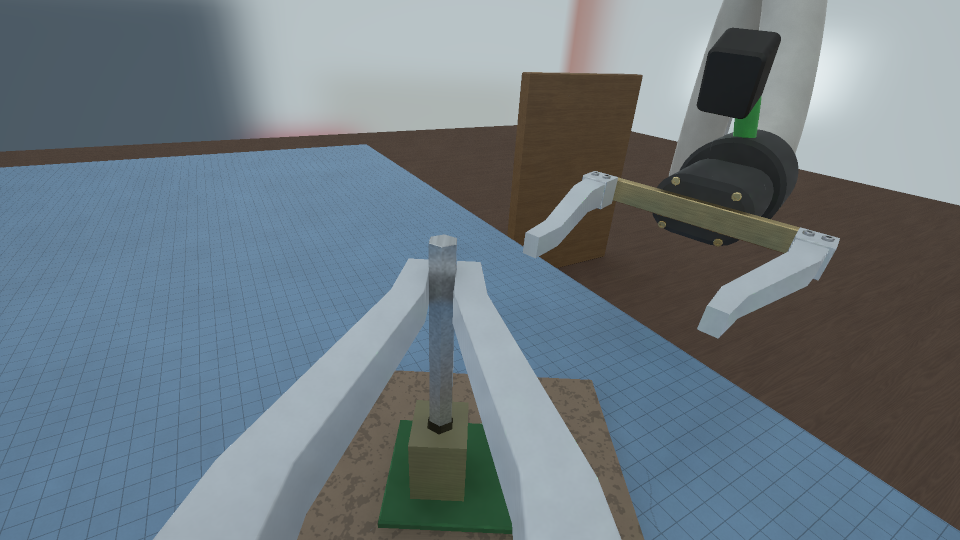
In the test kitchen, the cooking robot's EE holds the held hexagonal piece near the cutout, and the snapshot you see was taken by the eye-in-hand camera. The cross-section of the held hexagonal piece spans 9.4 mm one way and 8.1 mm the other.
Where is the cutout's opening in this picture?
(440, 423)
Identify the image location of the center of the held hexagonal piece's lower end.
(440, 416)
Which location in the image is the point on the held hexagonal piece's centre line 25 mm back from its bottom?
(441, 365)
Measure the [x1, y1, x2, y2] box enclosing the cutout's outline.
[427, 412, 453, 433]
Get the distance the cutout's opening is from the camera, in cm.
17.0 cm
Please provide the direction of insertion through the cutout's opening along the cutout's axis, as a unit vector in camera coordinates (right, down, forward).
[-0.04, 0.88, 0.47]
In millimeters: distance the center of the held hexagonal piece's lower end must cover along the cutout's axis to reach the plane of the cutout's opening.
1.3 mm
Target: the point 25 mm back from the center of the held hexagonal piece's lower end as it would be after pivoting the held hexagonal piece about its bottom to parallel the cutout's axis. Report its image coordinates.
(441, 365)
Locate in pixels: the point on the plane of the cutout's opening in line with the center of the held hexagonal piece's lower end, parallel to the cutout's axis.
(440, 419)
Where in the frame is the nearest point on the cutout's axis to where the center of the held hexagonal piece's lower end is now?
(440, 420)
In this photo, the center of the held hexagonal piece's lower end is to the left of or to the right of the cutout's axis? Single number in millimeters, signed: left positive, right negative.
-0.2
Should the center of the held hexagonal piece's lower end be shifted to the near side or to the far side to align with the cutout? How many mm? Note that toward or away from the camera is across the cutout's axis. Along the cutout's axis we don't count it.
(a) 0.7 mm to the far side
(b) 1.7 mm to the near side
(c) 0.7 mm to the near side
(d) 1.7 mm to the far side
b
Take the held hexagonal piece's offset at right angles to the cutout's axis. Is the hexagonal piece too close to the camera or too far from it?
Too far
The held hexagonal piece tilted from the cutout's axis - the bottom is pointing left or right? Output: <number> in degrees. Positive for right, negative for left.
0
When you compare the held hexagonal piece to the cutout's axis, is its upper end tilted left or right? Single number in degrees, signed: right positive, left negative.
0
